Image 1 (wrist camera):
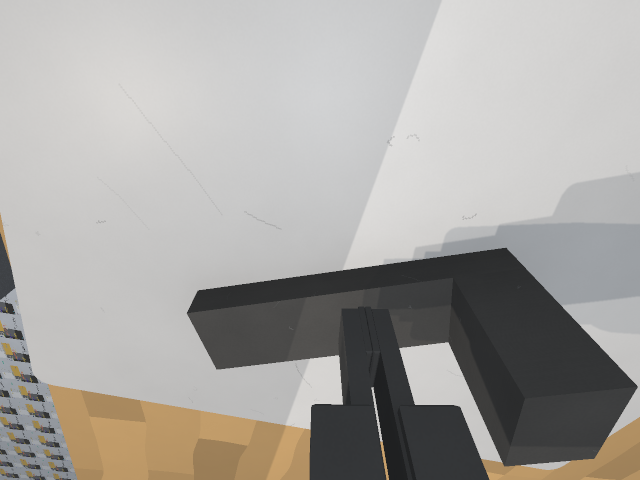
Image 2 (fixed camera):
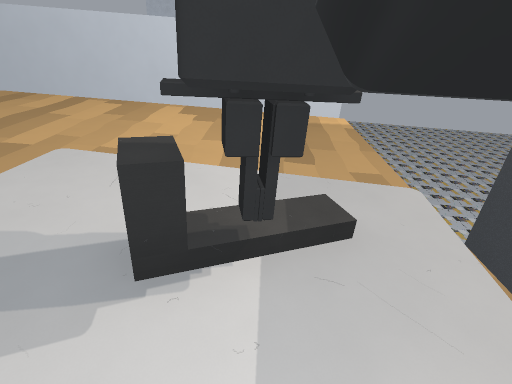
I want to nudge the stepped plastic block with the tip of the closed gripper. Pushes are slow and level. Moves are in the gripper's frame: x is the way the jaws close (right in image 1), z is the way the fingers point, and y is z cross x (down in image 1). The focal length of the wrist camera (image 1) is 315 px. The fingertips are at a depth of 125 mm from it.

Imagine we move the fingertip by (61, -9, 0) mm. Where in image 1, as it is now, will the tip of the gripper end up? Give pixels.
(521, 308)

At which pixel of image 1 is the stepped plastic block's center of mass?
(409, 328)

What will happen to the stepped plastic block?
It slides, and turns clockwise by about 10° (seen from above).

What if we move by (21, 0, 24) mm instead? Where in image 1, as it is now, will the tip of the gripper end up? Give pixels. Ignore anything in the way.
(400, 285)

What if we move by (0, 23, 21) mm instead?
(351, 324)

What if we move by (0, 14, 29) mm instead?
(351, 300)

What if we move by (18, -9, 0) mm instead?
(409, 309)

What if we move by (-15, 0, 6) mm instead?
(324, 312)
